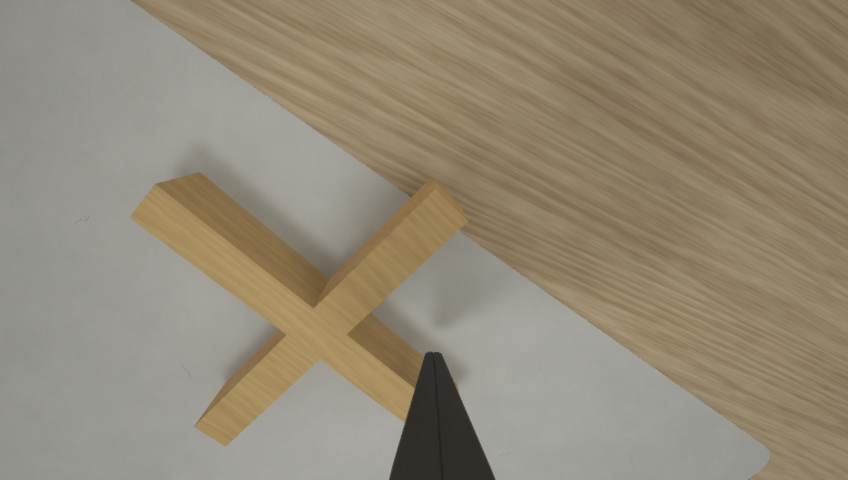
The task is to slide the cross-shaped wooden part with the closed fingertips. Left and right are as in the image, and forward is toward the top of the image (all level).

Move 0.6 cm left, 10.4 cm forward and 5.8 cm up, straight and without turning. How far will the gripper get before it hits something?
All the way
